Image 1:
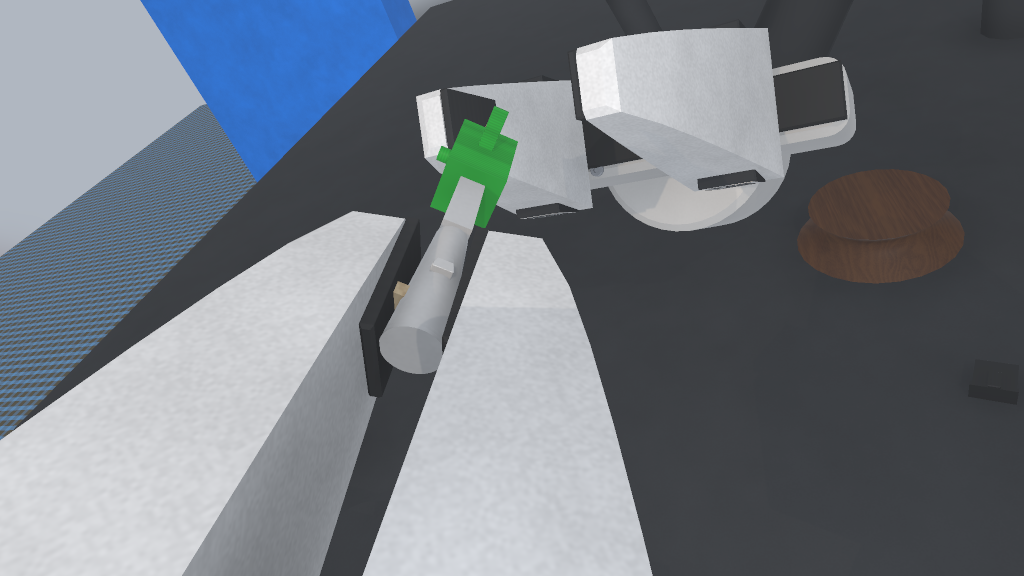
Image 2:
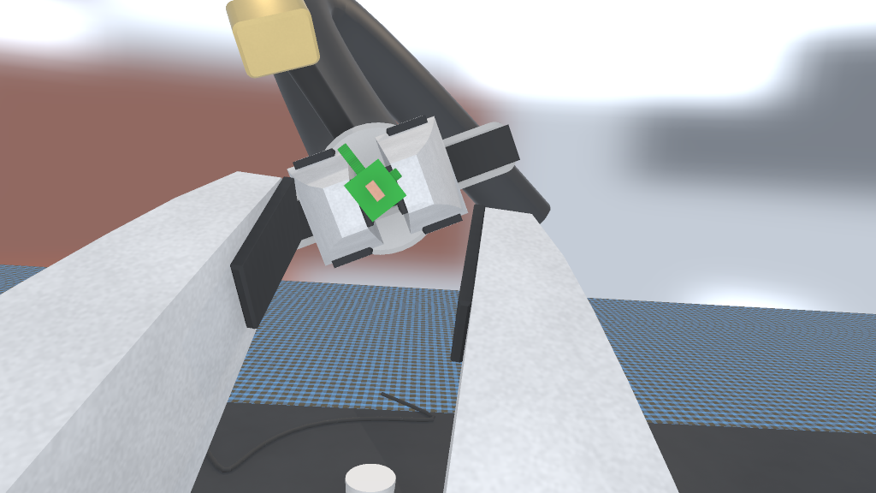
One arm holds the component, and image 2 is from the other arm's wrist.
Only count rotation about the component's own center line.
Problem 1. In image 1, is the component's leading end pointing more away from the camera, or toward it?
away

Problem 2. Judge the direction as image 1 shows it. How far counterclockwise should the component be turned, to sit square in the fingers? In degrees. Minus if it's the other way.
18

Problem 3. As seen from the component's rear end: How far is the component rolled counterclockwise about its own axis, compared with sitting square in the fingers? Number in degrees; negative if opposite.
-18

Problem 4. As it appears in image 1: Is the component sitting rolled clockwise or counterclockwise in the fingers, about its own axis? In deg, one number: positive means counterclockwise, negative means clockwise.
-18

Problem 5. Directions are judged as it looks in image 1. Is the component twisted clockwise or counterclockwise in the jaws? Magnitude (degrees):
clockwise, 18°
